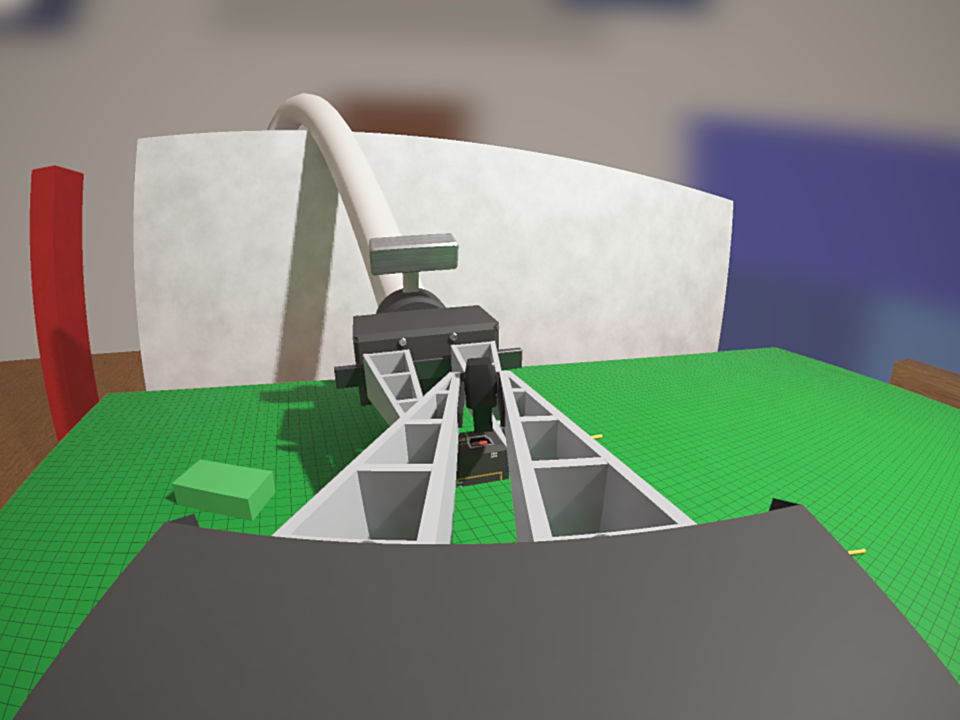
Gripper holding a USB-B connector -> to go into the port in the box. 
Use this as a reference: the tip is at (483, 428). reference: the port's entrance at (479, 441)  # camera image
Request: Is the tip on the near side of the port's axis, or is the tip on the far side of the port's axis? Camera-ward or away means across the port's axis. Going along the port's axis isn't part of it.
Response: Far side

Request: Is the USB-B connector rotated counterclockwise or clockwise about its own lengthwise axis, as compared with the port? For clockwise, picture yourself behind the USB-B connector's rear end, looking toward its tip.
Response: Clockwise

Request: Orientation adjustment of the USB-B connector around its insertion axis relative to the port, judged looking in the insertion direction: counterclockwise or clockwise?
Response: counterclockwise

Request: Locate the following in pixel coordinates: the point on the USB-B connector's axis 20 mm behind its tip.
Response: (480, 385)

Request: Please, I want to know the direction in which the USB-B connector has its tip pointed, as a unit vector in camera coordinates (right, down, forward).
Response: [0.07, 0.95, 0.31]

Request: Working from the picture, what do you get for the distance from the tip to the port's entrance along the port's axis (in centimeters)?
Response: 0.35

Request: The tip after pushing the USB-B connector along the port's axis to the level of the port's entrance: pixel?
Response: (483, 436)

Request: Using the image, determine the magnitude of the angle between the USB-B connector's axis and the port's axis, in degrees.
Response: 2.9
